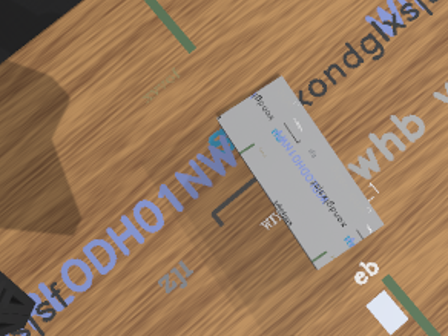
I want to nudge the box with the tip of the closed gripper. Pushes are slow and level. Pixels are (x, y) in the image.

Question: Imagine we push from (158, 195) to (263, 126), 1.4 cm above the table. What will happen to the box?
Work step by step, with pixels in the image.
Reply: In the image, it goes mostly right.
The center of mass is at (299, 173).
The push's line passes above the center of mass.
Pushing right, above the center of mass, turns it clockwise.
Answer: It slides, and turns clockwise by about 25° (seen from above).
